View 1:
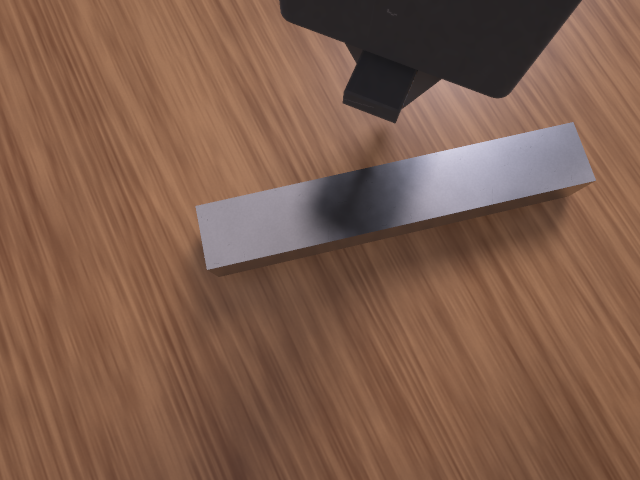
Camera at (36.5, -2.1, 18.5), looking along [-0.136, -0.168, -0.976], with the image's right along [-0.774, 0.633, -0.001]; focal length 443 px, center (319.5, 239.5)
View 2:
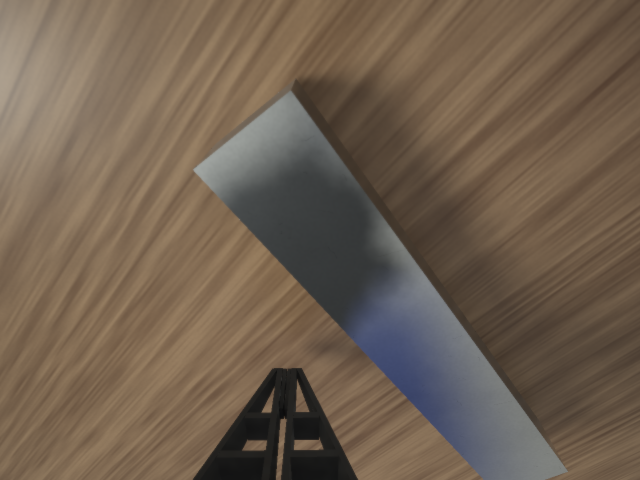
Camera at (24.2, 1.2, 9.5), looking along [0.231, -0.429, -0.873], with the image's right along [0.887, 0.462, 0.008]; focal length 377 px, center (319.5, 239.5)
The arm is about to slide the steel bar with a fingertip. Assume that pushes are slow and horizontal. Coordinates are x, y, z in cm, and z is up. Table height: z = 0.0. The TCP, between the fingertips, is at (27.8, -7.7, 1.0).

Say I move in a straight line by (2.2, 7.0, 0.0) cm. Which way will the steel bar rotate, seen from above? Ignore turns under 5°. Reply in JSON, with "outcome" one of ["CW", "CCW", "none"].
{"outcome": "CW"}

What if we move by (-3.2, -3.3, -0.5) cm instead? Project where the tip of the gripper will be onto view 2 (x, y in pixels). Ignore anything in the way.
(165, 391)
